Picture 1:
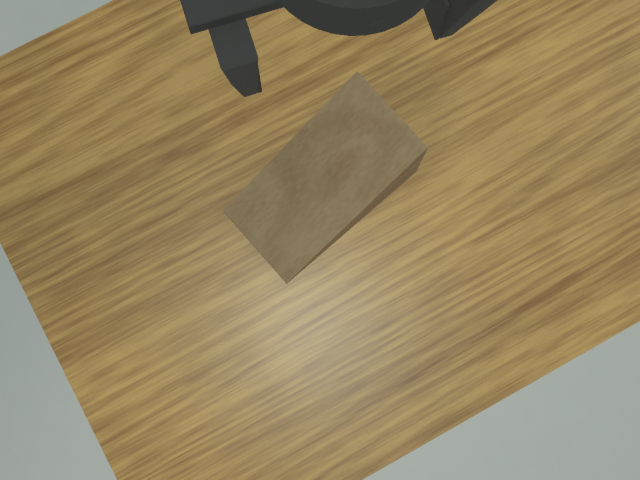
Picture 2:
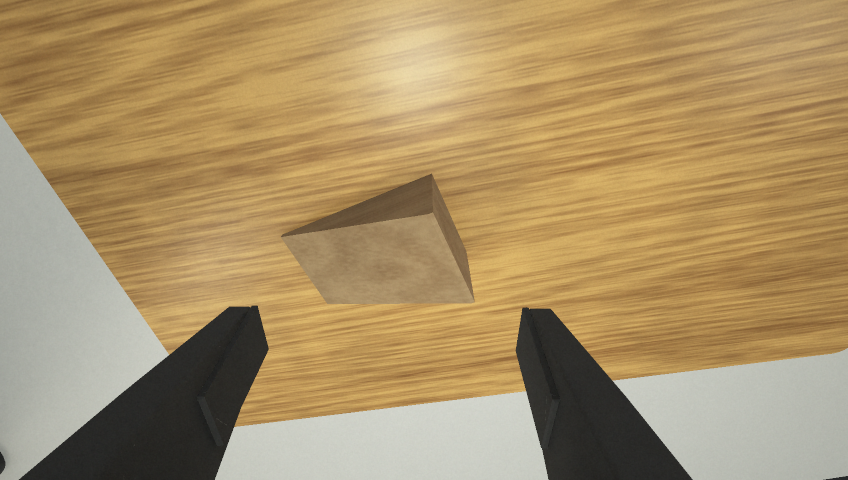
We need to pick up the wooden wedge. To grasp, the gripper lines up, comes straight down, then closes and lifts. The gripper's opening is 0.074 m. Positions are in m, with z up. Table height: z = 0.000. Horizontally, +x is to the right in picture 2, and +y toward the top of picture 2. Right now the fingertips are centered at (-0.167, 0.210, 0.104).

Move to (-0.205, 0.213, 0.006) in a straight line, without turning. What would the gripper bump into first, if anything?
The wooden wedge
